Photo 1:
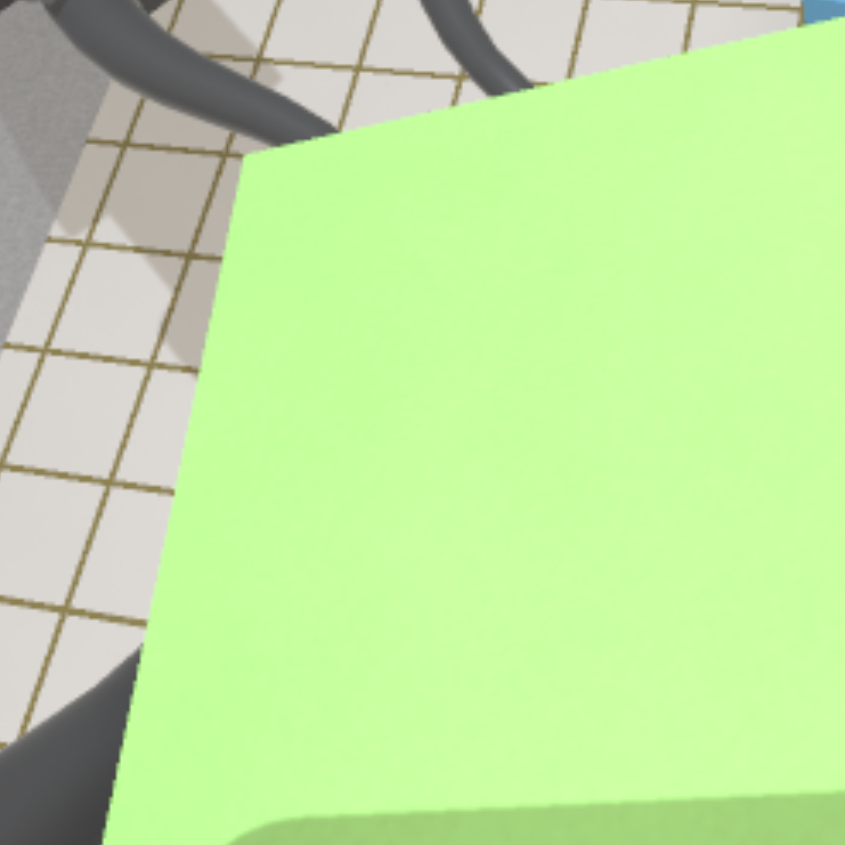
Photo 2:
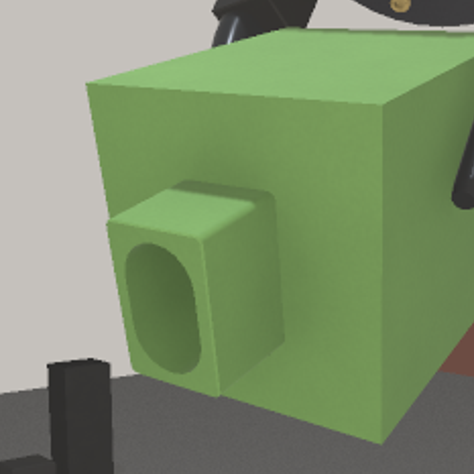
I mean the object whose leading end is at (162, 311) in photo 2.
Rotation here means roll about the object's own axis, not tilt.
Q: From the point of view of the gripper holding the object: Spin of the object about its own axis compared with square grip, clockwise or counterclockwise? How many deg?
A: counterclockwise, 15°

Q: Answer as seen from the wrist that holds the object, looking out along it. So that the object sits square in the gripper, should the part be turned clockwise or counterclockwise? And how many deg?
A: clockwise, 15°
